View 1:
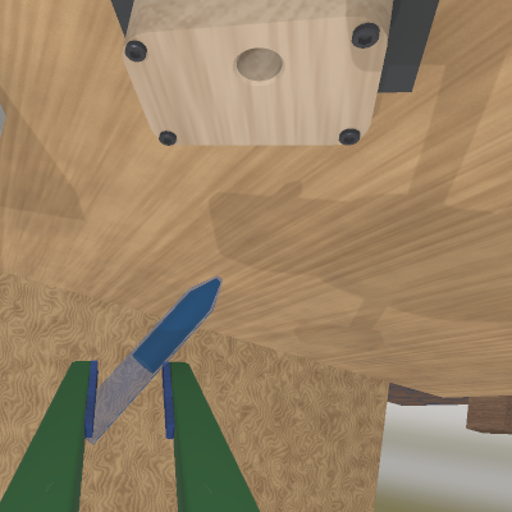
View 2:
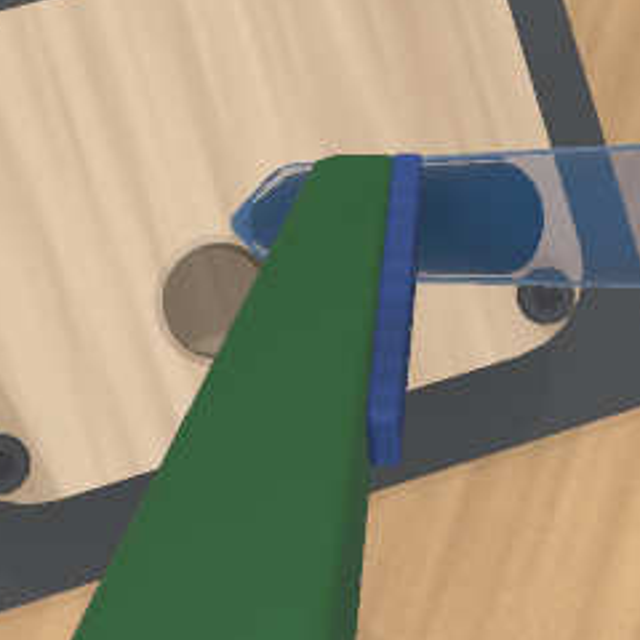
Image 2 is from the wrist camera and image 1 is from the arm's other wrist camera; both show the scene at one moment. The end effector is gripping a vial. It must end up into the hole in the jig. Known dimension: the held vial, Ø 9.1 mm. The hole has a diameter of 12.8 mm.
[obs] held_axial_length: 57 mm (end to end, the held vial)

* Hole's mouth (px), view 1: (258, 67)
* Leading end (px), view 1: (219, 278)
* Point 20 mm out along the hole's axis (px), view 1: (247, 130)
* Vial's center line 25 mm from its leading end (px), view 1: (160, 344)
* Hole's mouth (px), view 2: (222, 301)
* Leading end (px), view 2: (242, 222)
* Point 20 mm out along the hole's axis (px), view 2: (228, 301)
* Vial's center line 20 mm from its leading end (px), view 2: (392, 220)
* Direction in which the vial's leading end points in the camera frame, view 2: [-0.65, 0.03, 0.76]
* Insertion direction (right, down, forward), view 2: [-0.18, 0.06, 0.98]
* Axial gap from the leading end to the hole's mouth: 62 mm
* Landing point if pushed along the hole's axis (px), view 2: (218, 242)
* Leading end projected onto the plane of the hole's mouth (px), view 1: (255, 83)
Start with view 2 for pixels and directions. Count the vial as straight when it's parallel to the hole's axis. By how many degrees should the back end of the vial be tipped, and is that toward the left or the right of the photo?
30°, toward the left.
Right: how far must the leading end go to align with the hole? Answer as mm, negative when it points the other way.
0
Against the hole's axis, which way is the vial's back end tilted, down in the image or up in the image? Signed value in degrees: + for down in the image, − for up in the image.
1
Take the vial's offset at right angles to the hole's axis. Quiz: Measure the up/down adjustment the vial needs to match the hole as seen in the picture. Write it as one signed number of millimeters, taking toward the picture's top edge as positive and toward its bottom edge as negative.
-6 mm
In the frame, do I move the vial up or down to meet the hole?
down
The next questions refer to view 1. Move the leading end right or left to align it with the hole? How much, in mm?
0 mm
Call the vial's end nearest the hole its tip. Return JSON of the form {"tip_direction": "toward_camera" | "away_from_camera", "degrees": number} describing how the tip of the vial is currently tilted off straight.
{"tip_direction": "away_from_camera", "degrees": 4}
